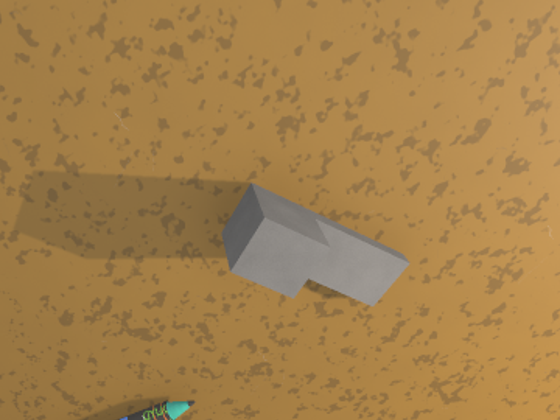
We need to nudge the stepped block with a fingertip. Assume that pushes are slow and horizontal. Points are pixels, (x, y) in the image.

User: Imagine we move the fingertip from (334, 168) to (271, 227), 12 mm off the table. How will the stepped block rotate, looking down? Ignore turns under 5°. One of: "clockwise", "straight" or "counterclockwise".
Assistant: counterclockwise
